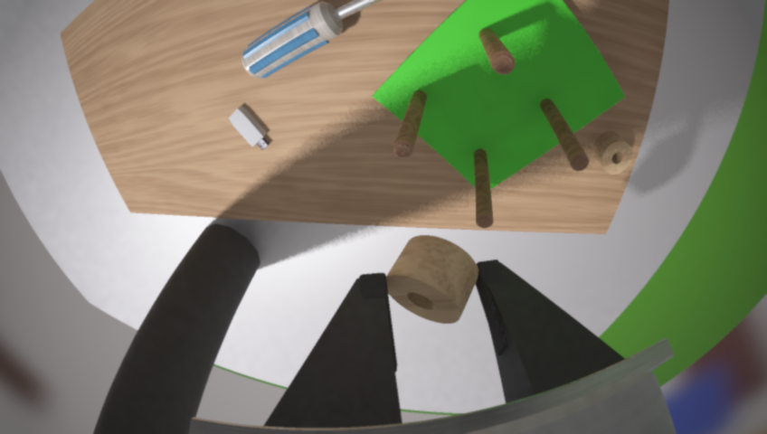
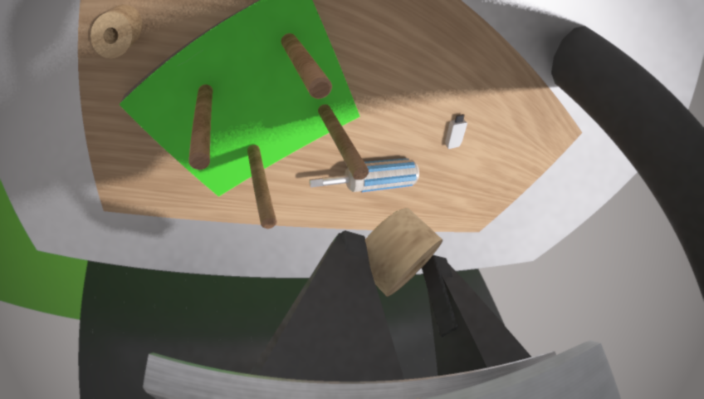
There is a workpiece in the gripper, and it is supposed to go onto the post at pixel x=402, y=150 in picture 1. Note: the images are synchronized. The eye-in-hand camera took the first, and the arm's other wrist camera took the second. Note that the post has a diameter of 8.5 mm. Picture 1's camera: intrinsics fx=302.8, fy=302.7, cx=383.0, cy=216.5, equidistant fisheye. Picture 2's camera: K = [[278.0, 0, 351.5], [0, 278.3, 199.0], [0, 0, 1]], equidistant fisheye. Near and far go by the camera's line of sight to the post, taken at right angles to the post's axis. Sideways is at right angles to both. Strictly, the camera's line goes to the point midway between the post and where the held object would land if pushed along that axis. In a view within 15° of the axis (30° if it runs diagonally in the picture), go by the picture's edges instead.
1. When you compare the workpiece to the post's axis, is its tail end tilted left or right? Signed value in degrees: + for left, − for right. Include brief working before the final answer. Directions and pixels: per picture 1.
Leading end at [441, 261]
10 mm back along its center line: [428, 287]
If it were straight, that would be at [438, 288]
The difference has a component of 9.9 px left
At about 3.37 px/mm, that's 9.9 / 3.37 = 2.9 mm
Its tail end leans asin(2.9 / 10) = 17° that way, so its leading end points right
Answer: 17

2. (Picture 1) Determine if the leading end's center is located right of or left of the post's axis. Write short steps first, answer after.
Leading end at [441, 261], post at [402, 150]
Gap along the axis ≈ 44.4 mm
Pushed straight on, it lands at [449, 177]
Its miss has a component of 51.0 px right
Scale that way ≈ 2.45 px/mm
Offset = 51.0 / 2.45 = 20.8 mm
Answer: Right

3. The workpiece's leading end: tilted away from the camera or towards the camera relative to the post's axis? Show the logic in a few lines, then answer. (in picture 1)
Leading end at [441, 261]
10 mm back along its center line: [428, 287]
If it were straight, that would be at [438, 288]
The difference has a component of 2.7 px away from the camera
At about 1.9 px/mm, that's 2.7 / 1.9 = 1.4 mm
Its tail end leans asin(1.4 / 10) = 8° that way, so its leading end points towards the camera
Answer: Towards

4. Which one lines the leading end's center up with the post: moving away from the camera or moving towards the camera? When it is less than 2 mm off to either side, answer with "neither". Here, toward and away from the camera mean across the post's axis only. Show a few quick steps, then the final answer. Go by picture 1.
Picture 1: leading end at [441, 261], post at [402, 150]
Picture 2: leading end at [383, 236], post at [362, 175]
Let g be the gap along the axis, d the offset away from picture 1's camera, and s the offset to the right in picture 1
s ≈ 20.9 mm
In picture 1 it looks 28.4 mm out along the axis: 0.54 g + 0.83 d - 0.13 s = 28.4
In picture 2 it looks 20.5 mm out along the axis: 0.78 g - 0.34 d - 0.53 s = 20.5
Solving: g = 44.3 mm, d = 8.7 mm
Answer: Towards
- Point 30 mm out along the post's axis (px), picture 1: [387, 198]
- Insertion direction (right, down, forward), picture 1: [0.21, -0.68, 0.70]
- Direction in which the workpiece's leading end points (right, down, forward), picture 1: [0.49, -0.69, 0.53]
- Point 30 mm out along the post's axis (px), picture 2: [389, 224]
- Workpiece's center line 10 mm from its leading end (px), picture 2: [404, 257]
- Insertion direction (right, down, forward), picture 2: [-0.36, -0.73, 0.58]
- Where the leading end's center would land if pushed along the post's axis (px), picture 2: [337, 150]
